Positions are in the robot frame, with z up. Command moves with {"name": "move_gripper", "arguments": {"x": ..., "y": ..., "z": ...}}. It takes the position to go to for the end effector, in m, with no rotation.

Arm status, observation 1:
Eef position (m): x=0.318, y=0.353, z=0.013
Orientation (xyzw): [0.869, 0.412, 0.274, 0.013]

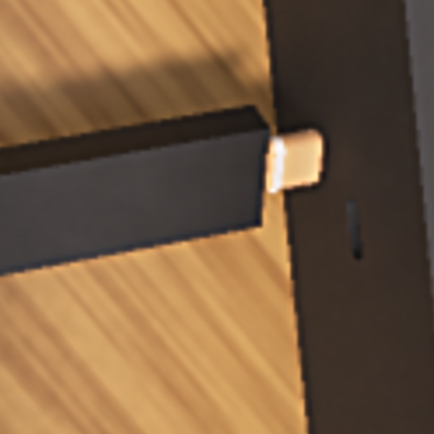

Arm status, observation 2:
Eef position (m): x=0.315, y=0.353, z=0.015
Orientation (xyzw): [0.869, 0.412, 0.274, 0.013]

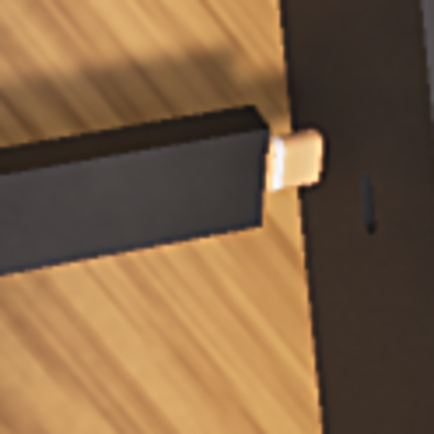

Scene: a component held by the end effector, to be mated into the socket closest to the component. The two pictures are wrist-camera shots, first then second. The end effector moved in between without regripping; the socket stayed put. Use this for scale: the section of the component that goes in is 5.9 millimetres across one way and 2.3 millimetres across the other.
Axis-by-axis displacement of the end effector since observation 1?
x=-0.003, y=0.000, z=0.002
